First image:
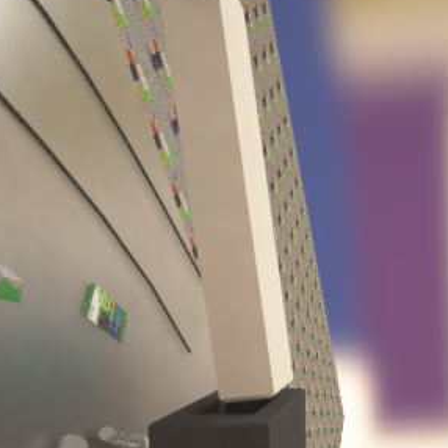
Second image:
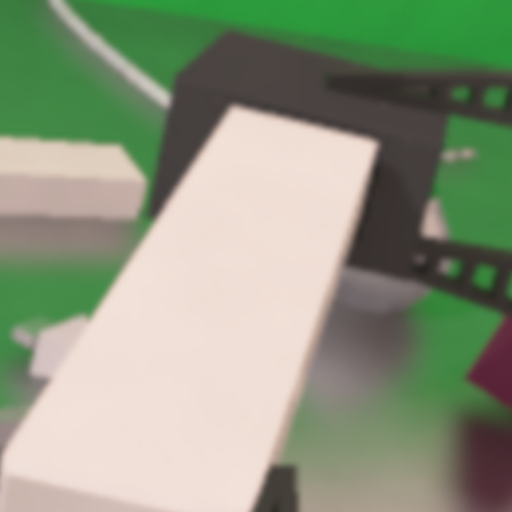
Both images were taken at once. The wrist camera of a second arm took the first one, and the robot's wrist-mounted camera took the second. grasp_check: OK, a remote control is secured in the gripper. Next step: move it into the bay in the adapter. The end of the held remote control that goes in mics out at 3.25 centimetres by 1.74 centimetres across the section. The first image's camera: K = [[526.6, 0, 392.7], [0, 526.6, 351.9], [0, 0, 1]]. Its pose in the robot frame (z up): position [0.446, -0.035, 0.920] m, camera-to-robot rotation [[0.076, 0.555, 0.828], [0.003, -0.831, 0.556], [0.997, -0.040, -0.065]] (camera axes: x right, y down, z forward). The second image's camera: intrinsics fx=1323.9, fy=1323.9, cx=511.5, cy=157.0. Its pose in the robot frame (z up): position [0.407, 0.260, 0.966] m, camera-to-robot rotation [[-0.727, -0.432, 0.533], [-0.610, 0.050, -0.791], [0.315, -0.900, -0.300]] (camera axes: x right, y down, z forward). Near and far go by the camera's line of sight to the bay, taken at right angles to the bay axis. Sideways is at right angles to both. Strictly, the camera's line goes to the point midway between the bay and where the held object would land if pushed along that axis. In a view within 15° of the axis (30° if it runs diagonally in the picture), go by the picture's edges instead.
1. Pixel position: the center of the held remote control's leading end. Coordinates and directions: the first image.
(260, 392)
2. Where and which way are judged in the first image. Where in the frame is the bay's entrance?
(238, 403)
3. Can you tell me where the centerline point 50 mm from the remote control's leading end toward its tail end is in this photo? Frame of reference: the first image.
(239, 246)
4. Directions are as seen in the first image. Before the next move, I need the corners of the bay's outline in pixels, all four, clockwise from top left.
(192, 413), (226, 394), (276, 394), (252, 413)
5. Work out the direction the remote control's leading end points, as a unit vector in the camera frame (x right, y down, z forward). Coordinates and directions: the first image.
[0.12, 0.99, 0.09]
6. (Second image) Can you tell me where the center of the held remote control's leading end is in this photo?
(298, 157)
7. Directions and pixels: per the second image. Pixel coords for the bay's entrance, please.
(294, 184)
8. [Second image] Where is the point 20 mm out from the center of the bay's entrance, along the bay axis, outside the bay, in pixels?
(280, 211)
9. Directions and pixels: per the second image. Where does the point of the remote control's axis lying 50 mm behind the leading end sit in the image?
(251, 256)
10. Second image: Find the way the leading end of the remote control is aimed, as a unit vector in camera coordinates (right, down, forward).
[0.03, -0.38, 0.93]
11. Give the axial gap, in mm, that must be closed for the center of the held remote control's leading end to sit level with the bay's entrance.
3.8 mm
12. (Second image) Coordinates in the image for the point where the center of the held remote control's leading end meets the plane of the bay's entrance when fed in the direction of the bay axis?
(301, 152)
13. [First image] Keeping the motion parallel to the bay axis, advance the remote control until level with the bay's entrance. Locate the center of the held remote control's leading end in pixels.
(260, 402)
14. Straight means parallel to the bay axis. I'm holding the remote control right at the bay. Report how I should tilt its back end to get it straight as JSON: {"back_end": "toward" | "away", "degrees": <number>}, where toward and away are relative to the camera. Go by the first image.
{"back_end": "toward", "degrees": 2}
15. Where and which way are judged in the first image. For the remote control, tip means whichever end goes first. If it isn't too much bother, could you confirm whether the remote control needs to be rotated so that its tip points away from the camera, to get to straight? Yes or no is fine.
Yes
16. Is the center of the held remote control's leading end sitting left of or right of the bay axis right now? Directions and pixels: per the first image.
Right
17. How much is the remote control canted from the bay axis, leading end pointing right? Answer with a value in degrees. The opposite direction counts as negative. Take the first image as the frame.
6
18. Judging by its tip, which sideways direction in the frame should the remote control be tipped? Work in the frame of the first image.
Left
